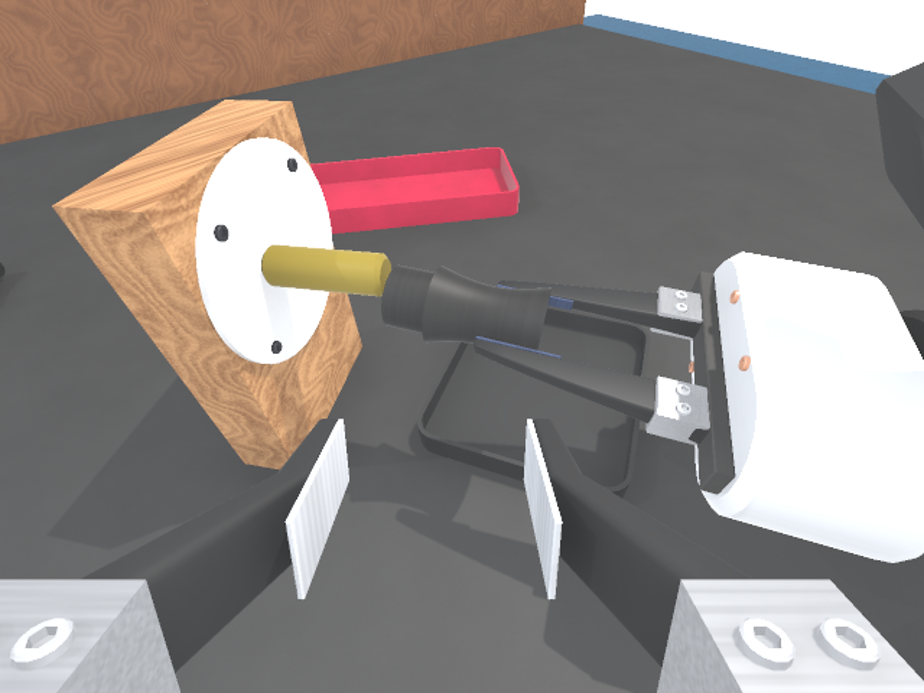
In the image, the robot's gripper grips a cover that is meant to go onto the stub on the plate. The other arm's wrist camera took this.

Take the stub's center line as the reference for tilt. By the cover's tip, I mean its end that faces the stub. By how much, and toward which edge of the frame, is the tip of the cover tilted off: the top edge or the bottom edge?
6° toward the top edge

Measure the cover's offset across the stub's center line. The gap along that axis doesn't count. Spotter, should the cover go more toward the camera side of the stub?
Yes

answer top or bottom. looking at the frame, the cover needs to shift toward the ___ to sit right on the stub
top
